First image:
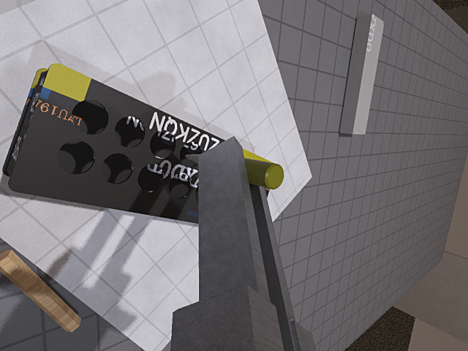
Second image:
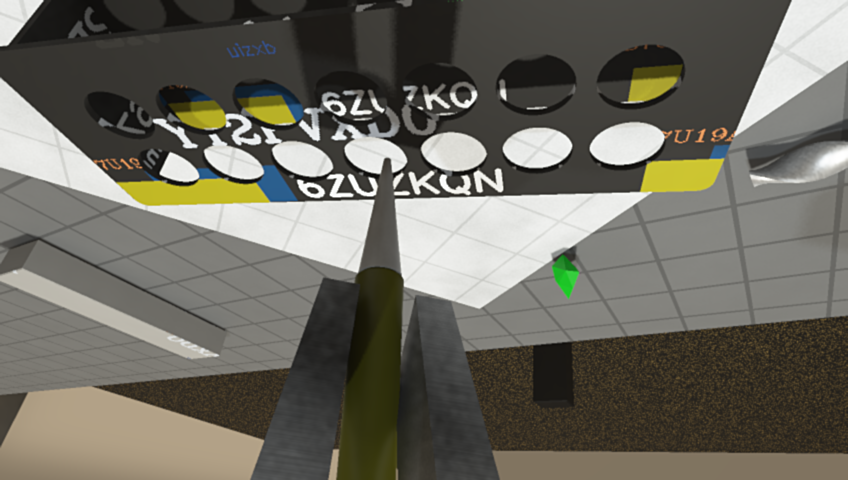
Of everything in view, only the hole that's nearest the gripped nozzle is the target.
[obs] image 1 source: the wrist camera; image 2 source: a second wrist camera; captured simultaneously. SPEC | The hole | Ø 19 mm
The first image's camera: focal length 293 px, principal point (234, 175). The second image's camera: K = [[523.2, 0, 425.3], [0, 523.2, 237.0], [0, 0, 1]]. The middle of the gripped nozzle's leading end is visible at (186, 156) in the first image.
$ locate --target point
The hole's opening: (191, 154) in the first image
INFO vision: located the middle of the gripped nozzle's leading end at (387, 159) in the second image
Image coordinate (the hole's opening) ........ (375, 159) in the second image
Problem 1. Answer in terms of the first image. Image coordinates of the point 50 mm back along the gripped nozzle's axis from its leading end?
(228, 165)

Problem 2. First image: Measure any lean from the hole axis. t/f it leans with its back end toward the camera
true

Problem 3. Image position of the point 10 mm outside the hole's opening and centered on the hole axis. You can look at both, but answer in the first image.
(199, 157)

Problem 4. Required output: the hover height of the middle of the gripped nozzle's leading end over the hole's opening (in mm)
2 mm

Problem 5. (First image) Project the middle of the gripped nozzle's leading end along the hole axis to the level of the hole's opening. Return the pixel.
(185, 155)

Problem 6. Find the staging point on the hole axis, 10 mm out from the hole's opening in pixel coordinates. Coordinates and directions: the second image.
(369, 186)

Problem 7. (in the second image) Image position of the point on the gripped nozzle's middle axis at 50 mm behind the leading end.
(376, 322)

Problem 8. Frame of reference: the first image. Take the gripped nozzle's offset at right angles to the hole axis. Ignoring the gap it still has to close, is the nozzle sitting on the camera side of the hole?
Yes

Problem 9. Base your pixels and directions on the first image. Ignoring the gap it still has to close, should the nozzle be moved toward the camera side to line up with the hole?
No

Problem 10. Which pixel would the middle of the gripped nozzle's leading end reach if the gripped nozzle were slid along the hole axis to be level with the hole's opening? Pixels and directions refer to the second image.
(388, 154)

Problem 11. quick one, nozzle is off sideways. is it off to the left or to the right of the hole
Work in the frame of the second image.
to the right

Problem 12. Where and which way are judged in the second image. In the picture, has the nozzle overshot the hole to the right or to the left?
It has overshot to the right.
